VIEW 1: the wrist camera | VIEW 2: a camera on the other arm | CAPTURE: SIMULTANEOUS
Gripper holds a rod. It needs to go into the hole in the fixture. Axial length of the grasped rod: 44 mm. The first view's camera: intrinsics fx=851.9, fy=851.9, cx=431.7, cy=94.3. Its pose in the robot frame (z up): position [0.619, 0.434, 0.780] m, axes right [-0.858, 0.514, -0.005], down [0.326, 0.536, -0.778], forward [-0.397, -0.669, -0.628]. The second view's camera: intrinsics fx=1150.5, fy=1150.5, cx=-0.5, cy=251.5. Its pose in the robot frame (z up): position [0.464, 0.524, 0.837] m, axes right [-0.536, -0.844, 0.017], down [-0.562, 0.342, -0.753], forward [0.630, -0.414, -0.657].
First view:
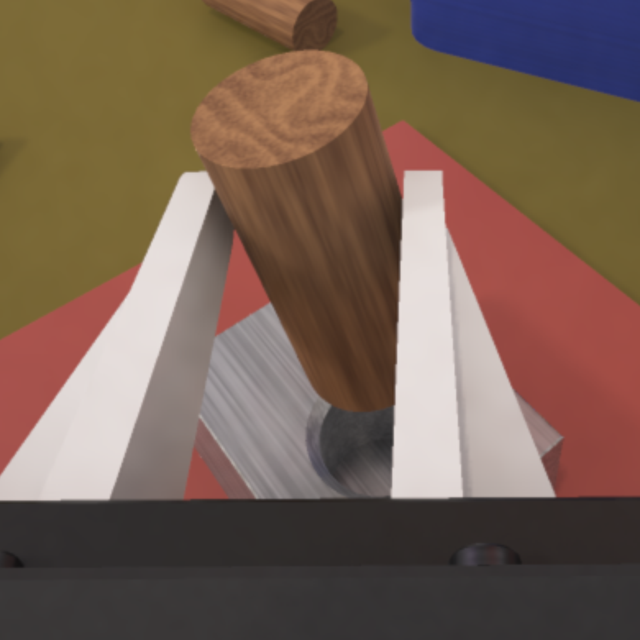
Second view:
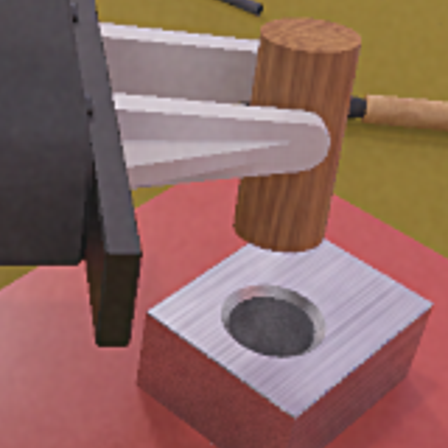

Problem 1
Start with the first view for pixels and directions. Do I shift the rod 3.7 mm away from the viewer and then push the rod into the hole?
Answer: No. Swing the rod's top 10° to the right, pivoting on its tip. Then make that move, and slide it straight in.
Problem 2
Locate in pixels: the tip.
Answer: [373, 347]
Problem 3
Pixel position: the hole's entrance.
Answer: [380, 428]
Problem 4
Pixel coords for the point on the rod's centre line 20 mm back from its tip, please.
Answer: [336, 252]
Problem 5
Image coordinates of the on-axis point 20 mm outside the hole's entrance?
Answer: [374, 356]
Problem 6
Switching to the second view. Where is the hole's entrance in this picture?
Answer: [273, 320]
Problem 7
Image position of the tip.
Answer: [278, 230]
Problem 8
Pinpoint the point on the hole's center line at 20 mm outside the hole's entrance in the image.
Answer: [288, 254]
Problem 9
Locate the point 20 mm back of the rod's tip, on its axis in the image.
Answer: [292, 145]
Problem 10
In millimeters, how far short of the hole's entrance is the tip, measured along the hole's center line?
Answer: 27.5 mm
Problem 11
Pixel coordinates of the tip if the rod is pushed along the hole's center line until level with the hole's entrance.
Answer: [257, 321]
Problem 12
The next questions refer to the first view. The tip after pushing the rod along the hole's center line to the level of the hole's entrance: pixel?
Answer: [382, 450]
